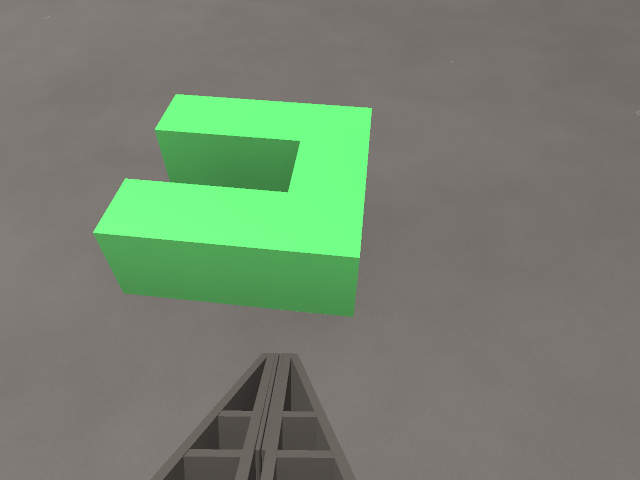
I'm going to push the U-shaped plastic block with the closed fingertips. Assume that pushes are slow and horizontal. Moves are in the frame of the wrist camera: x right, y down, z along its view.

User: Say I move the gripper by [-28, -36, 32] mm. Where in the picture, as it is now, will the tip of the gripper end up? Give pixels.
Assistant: [200, 239]

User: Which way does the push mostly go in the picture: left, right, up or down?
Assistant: up

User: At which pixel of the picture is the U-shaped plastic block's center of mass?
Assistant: [266, 195]

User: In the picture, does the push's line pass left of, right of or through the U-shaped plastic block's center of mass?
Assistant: Left of it

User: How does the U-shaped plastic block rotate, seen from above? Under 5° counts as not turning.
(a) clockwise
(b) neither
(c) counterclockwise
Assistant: a

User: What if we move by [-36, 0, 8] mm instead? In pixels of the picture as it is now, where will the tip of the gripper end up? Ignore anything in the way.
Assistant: [150, 372]

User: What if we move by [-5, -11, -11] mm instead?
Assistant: [252, 345]
